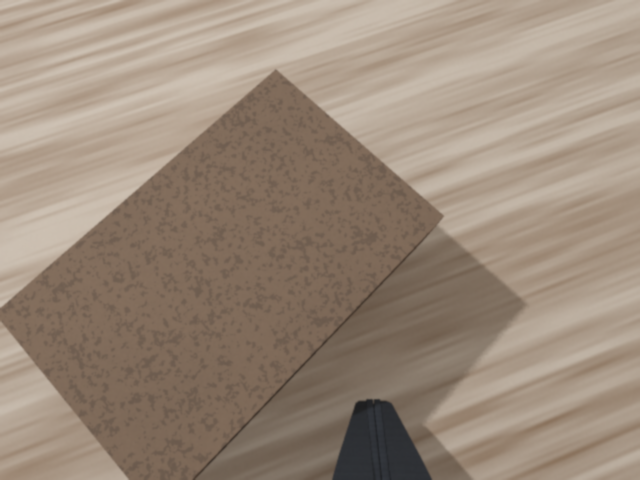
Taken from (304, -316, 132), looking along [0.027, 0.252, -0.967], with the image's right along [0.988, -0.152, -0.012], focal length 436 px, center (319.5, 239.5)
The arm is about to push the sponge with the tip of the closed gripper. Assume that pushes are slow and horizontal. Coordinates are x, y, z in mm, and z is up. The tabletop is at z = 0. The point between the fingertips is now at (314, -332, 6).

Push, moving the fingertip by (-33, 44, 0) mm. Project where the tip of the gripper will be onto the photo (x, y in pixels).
(235, 272)

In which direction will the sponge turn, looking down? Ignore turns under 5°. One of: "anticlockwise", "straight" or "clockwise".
straight
